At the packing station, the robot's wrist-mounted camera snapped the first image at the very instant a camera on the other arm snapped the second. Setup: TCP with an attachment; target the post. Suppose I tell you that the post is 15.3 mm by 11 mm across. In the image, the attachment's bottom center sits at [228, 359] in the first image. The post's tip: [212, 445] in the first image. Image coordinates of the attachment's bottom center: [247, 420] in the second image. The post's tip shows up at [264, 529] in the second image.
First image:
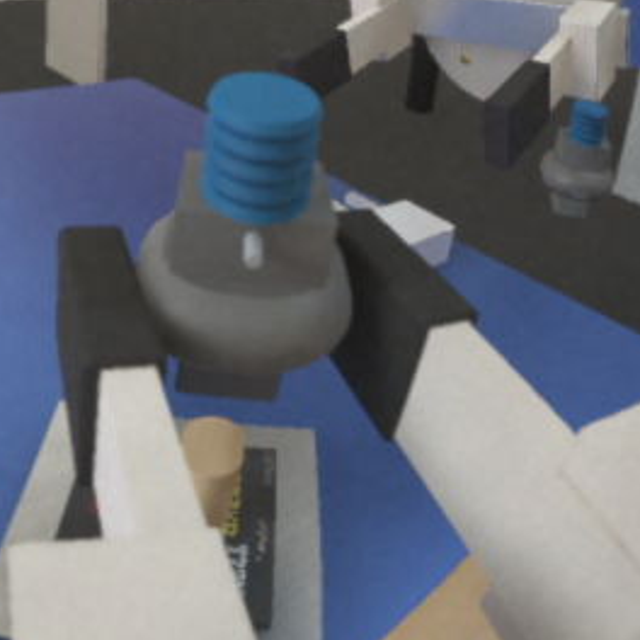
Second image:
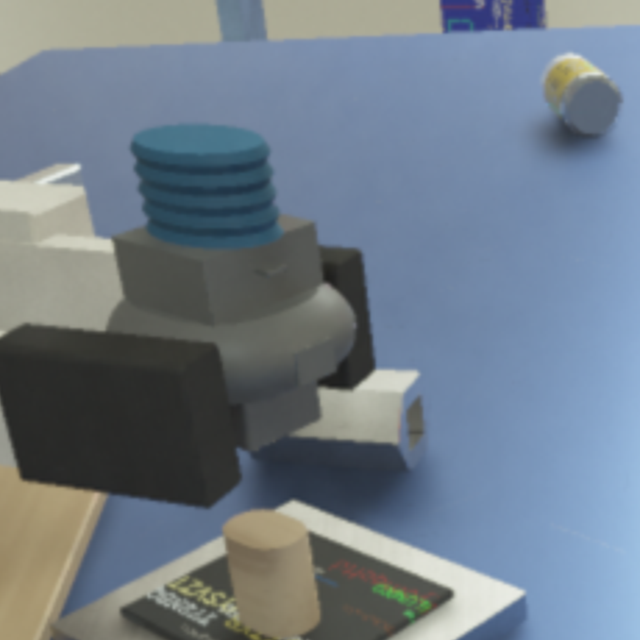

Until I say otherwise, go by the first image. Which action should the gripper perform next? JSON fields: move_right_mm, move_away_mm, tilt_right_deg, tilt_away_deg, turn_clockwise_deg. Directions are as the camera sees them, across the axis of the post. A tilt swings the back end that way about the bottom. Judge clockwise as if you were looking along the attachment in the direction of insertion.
{"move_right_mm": 0.1, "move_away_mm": -0.2, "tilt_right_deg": 0, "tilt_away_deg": 0, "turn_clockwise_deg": 0}

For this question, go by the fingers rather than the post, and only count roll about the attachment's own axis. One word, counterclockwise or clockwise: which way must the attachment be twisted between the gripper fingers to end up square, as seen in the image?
counterclockwise

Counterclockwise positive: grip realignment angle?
+19°
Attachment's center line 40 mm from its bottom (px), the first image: [262, 123]
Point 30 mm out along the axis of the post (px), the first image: [237, 307]
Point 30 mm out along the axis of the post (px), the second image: [235, 359]
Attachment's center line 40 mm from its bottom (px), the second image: [202, 167]
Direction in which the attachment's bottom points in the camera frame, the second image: [0.04, 0.85, 0.52]
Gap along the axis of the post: 1.97 cm
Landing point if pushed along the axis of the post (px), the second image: [265, 529]
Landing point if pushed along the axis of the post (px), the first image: [212, 444]

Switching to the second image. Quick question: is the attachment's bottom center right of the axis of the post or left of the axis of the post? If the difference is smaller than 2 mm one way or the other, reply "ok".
ok
